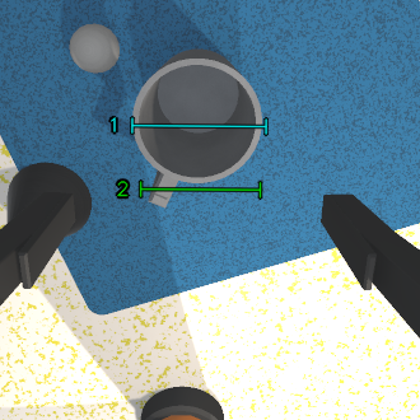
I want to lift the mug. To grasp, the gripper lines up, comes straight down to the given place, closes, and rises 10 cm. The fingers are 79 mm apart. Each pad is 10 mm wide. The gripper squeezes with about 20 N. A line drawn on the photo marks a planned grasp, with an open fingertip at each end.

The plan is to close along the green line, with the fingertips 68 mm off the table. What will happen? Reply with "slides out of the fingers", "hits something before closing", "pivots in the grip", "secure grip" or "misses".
secure grip
